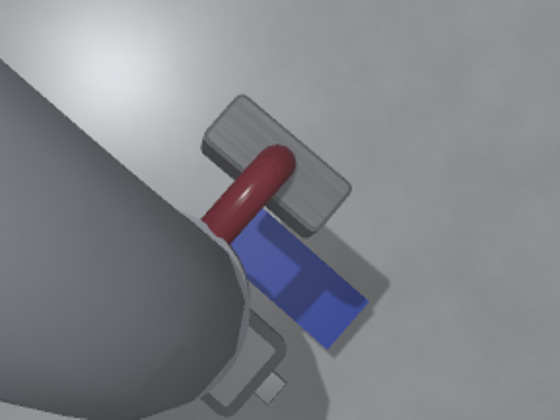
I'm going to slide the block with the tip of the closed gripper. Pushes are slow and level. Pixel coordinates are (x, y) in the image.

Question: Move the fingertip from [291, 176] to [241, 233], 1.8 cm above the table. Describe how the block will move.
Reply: It slides, and turns counterclockwise by about 25° (seen from above).
